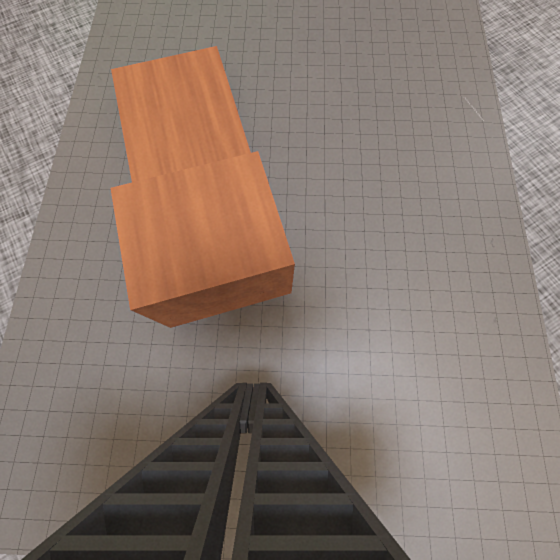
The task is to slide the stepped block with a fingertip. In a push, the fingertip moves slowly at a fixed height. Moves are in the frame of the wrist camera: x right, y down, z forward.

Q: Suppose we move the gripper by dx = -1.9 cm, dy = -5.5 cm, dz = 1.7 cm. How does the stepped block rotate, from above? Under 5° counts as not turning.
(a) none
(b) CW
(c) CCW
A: a
